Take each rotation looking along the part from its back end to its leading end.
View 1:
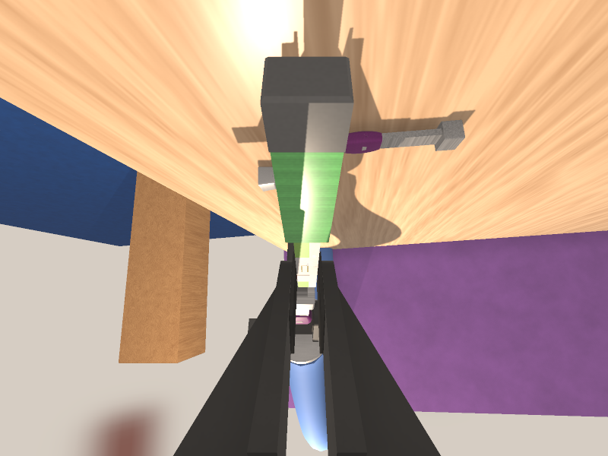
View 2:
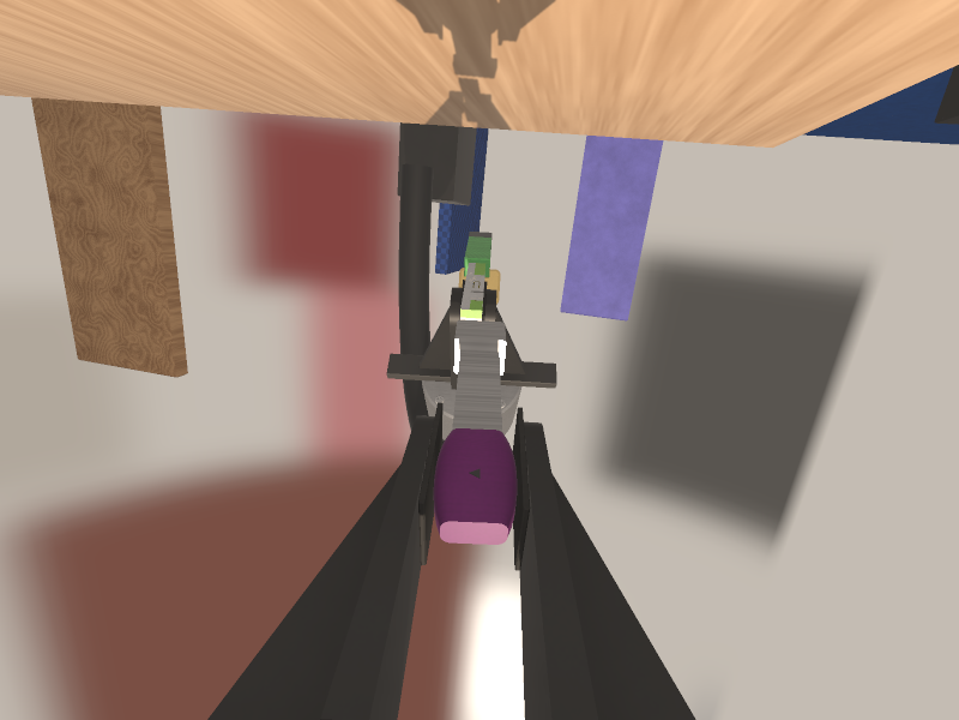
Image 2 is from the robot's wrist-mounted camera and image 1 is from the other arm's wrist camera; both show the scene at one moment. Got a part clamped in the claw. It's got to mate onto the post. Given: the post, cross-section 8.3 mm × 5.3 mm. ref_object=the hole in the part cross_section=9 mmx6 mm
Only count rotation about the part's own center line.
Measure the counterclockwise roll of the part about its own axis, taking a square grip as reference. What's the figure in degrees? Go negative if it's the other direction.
0.0
